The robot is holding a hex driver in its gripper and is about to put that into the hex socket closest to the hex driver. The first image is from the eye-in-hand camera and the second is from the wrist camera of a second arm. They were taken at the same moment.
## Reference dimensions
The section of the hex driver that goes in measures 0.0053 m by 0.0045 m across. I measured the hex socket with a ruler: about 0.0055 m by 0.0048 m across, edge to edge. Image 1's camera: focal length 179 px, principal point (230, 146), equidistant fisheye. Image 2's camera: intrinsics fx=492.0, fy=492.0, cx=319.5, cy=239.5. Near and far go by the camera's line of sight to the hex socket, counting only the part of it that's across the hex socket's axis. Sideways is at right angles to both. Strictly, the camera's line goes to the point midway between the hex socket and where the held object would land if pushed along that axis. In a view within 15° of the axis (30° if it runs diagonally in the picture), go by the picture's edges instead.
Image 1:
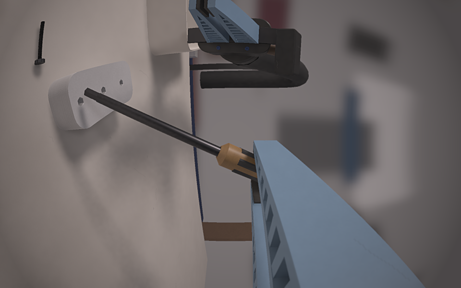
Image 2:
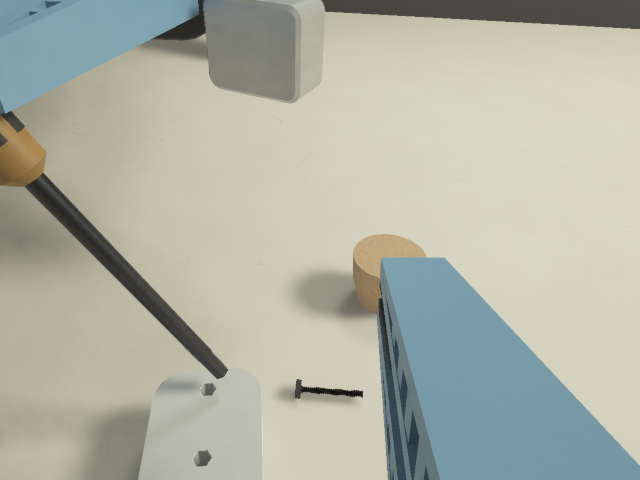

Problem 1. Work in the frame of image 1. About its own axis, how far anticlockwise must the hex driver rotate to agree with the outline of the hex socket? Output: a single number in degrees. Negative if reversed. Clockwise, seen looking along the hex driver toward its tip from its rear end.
3.7
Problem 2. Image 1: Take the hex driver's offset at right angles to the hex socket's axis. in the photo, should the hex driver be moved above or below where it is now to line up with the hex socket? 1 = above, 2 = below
2
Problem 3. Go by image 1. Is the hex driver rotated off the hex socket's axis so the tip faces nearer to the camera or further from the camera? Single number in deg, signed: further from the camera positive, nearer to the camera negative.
-4.3
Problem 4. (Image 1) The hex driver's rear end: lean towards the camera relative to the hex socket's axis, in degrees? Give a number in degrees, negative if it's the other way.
-4.3
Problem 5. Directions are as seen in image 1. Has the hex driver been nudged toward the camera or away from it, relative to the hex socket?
Toward it
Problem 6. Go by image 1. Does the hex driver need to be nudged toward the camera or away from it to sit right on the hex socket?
Away from it
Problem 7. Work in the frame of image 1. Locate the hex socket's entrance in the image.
(80, 101)
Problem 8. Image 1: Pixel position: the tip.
(86, 91)
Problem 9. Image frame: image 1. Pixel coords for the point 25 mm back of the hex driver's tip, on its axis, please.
(119, 107)
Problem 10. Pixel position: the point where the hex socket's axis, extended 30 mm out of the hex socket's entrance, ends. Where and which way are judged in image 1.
(118, 95)
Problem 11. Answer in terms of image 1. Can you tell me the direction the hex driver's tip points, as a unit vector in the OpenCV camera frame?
[-0.89, -0.40, -0.22]
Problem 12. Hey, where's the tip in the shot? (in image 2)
(221, 372)
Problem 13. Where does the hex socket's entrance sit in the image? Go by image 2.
(207, 389)
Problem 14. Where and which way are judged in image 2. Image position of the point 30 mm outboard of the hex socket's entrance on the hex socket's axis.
(198, 327)
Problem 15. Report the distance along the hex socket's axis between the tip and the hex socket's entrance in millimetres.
7.4 mm
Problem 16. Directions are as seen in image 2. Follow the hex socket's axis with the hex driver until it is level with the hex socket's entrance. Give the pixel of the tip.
(223, 386)
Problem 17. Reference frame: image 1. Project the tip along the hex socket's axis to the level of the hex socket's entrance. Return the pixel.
(78, 93)
